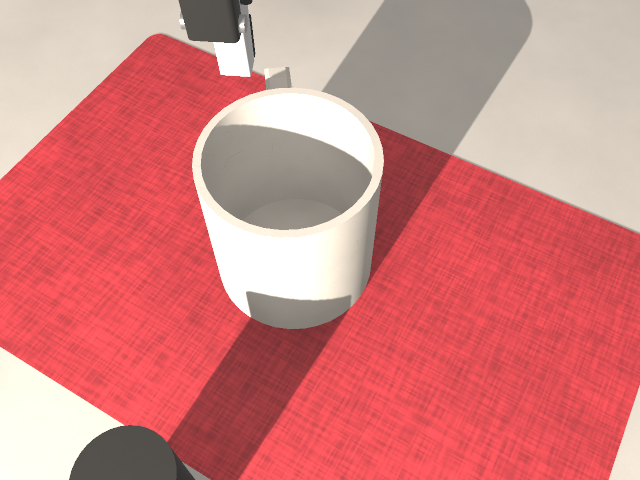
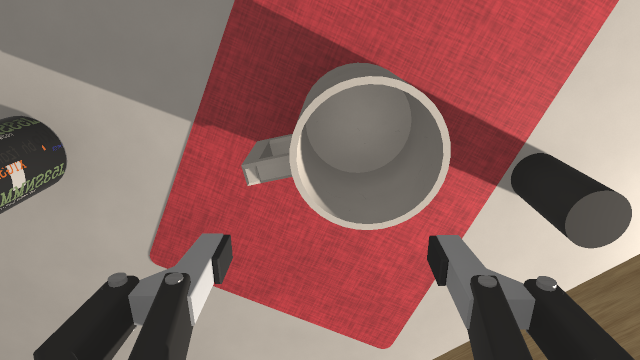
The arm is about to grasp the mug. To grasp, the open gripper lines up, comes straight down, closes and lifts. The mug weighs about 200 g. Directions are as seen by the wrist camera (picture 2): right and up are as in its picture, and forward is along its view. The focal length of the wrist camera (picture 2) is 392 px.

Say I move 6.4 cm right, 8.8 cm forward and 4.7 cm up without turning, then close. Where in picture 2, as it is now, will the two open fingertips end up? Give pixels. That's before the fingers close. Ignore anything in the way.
(380, 135) and (498, 135)

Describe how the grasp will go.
It's held firmly, and lifts cleanly.

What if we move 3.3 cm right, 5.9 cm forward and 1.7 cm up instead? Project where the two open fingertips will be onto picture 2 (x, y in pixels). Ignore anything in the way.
(325, 191) and (461, 191)

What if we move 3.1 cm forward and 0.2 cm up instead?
(248, 229) and (407, 230)

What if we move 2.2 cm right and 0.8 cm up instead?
(296, 223) and (493, 224)

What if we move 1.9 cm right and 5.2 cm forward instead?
(296, 227) and (436, 228)
